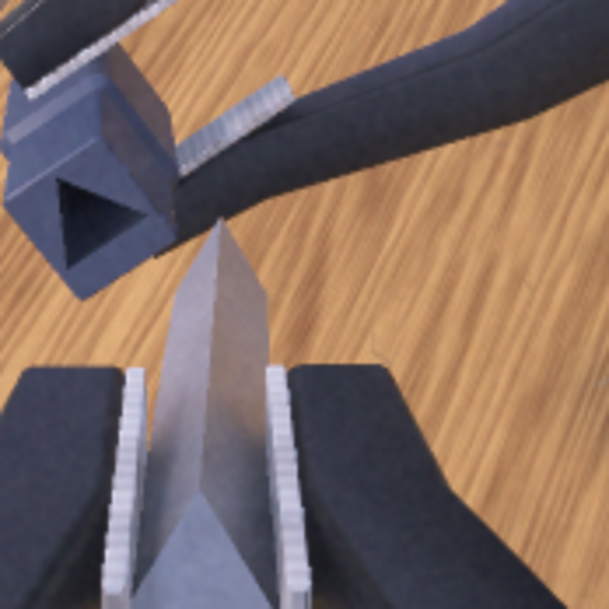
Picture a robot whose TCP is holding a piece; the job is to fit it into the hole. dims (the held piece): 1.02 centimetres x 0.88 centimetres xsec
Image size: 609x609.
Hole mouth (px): [90, 221]
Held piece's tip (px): [221, 268]
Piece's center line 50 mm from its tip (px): [208, 447]
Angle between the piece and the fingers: 5.9 degrees
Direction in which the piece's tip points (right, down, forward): [0.01, -0.15, 0.99]
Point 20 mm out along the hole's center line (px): [91, 293]
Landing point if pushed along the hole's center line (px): [206, 192]
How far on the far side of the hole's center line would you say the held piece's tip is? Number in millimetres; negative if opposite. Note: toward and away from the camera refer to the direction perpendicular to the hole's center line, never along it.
-2.2
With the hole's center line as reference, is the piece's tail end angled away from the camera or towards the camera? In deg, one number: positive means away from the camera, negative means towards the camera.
-10.0
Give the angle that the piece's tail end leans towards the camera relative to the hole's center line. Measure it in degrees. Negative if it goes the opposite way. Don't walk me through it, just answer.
10.0
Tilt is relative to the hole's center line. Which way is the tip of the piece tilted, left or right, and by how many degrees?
Right, 5.1 degrees
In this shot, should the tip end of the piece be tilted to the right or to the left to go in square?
It should be tilted to the left.
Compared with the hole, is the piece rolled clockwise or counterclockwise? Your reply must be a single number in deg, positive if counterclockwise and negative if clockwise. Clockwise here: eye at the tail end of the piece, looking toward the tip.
-34.4
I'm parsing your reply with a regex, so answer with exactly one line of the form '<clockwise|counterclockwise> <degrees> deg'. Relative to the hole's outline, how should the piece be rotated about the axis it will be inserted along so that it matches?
counterclockwise 34.4 deg
